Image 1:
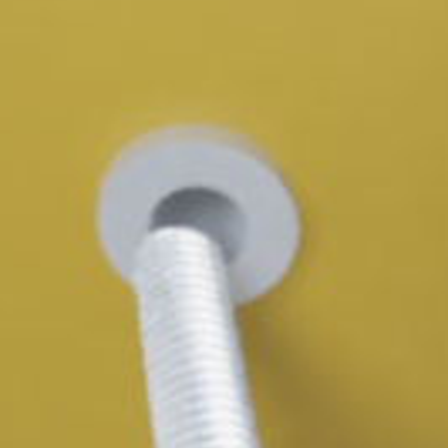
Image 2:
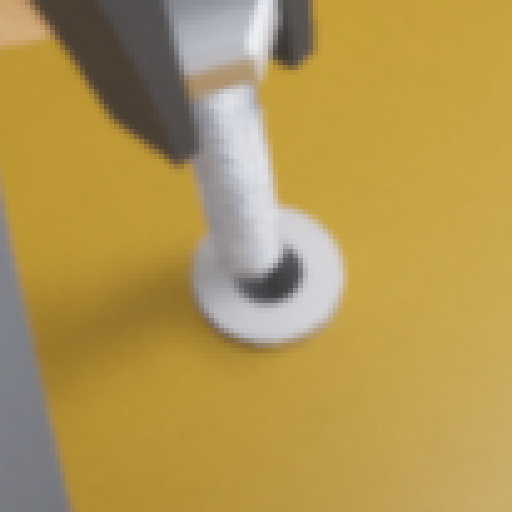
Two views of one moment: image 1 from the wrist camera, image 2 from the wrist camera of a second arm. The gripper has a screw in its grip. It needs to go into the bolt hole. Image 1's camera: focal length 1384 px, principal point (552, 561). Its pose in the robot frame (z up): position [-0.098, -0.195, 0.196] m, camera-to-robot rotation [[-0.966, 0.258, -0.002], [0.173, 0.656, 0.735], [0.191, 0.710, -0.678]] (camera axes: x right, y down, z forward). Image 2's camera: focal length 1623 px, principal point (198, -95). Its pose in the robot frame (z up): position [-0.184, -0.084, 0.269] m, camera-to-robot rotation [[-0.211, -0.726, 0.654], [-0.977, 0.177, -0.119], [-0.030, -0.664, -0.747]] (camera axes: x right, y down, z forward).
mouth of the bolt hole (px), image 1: (199, 229)
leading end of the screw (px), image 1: (178, 261)
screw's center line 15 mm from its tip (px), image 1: (192, 348)
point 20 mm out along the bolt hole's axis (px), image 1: (203, 334)
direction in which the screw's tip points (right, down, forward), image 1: [-0.26, -0.75, 0.60]
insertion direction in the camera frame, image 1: [-0.19, -0.71, 0.68]
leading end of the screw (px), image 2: (248, 248)
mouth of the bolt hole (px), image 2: (267, 271)
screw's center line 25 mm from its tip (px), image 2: (231, 166)
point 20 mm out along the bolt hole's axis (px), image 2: (267, 198)
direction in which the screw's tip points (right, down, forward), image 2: [0.11, 0.60, 0.79]
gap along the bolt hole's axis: 2.0 mm
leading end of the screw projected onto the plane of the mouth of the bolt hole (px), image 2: (248, 254)
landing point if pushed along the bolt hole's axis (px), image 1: (178, 251)
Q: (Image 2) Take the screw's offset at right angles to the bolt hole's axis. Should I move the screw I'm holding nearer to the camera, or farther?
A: I should move it nearer.
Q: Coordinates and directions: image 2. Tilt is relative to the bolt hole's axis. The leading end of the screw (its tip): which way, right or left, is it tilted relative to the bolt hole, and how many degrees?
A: Right, 5°
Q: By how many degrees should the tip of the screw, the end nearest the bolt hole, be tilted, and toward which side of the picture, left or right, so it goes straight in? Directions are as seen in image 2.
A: 5° to the left
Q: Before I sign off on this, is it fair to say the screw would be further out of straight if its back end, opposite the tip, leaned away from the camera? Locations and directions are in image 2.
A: No
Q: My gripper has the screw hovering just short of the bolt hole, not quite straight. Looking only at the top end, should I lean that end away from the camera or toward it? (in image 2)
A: Away from the camera.
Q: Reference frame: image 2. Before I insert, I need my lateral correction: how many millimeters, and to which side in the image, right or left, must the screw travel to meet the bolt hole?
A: 2.8 mm, right
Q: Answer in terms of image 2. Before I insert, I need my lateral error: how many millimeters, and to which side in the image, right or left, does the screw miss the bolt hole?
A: 2.8 mm, left
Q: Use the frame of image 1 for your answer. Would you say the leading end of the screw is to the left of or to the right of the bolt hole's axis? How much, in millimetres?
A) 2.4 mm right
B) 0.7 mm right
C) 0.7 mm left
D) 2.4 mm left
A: D
